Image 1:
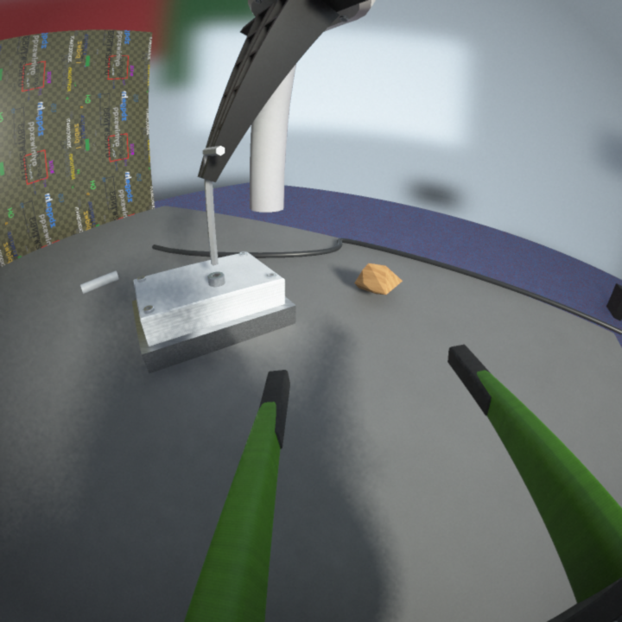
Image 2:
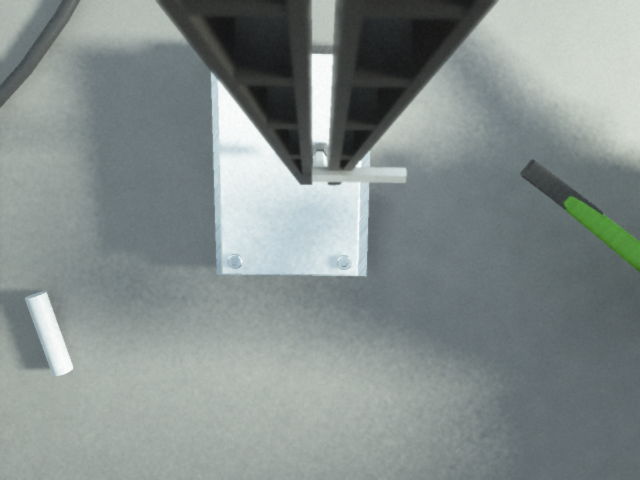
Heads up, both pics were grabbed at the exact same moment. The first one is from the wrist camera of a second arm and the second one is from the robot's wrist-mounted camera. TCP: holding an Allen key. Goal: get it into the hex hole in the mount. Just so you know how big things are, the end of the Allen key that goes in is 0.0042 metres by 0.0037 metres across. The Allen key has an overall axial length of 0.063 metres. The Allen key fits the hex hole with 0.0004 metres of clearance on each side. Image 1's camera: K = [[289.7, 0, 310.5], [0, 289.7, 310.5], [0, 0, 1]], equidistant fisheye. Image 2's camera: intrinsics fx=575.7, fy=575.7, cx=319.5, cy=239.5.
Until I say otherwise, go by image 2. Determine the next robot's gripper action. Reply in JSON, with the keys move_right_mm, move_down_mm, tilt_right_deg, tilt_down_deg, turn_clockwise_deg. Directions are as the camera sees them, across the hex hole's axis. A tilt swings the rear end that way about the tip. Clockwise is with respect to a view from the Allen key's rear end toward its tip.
{"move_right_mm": 0.1, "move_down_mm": 0.0, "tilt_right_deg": 0, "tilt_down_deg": 0, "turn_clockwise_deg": 0}
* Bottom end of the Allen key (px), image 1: (214, 264)
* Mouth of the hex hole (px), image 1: (215, 275)
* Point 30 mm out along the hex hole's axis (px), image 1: (210, 222)
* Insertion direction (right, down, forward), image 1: [-0.04, 0.85, 0.53]
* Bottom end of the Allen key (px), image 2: (319, 156)
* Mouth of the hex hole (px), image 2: (319, 155)
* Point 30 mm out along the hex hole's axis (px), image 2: (320, 162)
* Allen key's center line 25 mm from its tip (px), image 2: (319, 162)
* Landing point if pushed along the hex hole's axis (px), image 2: (319, 155)
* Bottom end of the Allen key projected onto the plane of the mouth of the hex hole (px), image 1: (215, 274)
